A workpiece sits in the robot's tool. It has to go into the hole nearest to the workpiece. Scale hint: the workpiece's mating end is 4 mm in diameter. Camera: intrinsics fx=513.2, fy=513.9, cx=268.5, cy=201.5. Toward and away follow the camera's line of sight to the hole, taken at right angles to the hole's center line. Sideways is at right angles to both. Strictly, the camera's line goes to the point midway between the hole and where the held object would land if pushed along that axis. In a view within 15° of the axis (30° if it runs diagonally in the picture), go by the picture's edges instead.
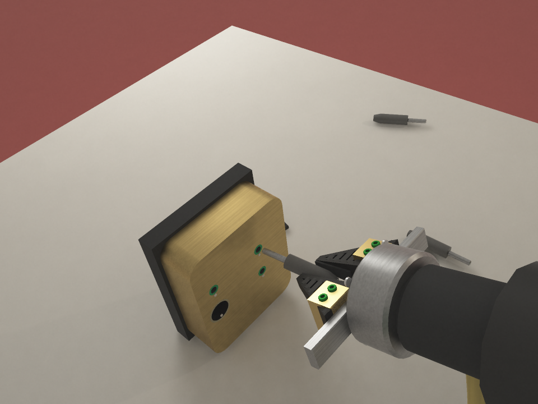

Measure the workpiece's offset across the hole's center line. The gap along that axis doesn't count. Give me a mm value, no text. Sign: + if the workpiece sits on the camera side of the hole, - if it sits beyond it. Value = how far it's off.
5

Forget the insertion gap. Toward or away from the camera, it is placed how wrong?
Too much toward the camera

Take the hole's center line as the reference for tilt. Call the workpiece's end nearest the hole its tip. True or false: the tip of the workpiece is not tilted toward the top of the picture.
True

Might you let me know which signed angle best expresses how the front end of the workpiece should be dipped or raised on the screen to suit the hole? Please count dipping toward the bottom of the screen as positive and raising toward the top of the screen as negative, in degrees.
-8°

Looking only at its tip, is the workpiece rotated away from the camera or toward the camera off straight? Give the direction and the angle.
Toward the camera, 8°

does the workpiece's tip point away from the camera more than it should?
no

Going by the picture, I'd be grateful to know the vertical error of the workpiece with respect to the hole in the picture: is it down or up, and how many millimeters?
Up, 1 mm

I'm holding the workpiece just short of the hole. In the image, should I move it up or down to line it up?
down
